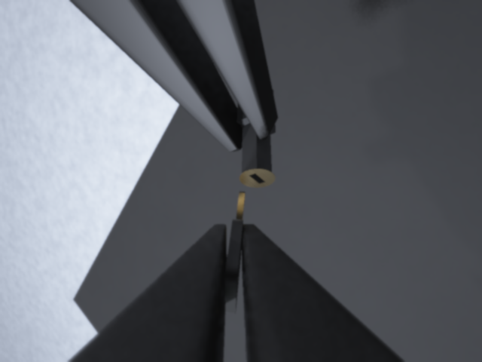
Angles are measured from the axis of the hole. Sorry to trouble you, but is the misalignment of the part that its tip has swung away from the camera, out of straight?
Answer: Yes

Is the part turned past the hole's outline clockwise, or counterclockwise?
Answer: clockwise

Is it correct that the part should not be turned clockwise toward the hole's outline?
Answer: Yes

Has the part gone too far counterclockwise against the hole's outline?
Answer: No

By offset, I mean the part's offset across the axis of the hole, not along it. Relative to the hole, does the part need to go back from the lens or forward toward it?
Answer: Forward toward the lens, 9.4 mm.

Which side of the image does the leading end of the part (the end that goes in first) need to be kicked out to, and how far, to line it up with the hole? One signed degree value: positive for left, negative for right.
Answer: 3.2°

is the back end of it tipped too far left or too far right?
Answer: left

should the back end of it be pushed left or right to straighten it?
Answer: right

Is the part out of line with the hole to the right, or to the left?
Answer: left

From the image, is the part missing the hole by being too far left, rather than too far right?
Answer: Yes
